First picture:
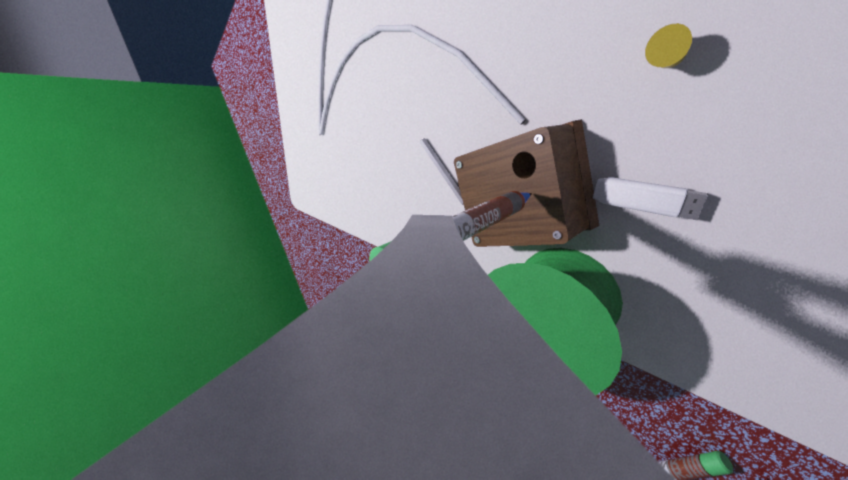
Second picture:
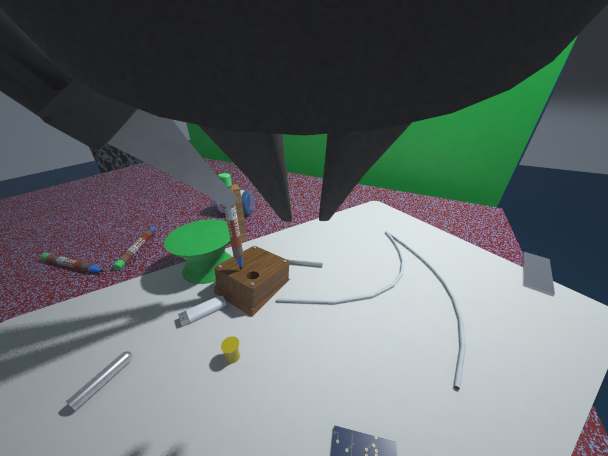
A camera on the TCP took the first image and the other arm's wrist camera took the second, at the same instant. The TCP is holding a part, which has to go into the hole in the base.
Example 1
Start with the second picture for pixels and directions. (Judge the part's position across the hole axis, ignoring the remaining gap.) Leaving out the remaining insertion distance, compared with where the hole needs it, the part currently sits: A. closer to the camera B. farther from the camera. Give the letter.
B
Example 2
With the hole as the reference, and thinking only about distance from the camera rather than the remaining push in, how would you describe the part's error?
Further from the camera than the target
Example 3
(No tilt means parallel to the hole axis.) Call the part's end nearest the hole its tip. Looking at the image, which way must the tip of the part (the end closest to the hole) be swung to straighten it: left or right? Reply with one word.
left
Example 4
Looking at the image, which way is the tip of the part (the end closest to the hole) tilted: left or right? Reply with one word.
right
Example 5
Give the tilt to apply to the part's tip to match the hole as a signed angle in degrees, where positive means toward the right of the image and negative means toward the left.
-5.7°
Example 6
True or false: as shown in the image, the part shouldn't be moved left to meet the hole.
True
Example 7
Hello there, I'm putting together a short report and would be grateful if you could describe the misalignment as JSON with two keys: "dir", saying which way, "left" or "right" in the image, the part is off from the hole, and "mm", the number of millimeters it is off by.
{"dir": "left", "mm": 12.6}
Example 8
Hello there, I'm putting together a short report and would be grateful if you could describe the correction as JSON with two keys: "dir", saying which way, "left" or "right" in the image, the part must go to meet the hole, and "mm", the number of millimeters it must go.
{"dir": "right", "mm": 12.6}
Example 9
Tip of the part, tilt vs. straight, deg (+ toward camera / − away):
-4.4°
